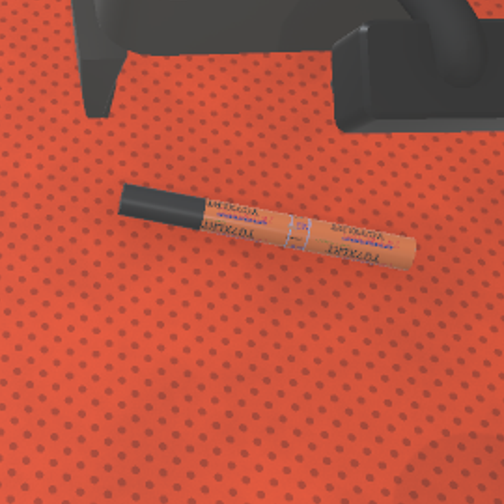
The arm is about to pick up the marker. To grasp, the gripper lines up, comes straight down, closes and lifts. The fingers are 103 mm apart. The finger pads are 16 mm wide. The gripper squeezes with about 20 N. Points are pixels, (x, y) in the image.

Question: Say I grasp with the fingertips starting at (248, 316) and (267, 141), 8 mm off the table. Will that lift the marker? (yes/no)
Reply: yes
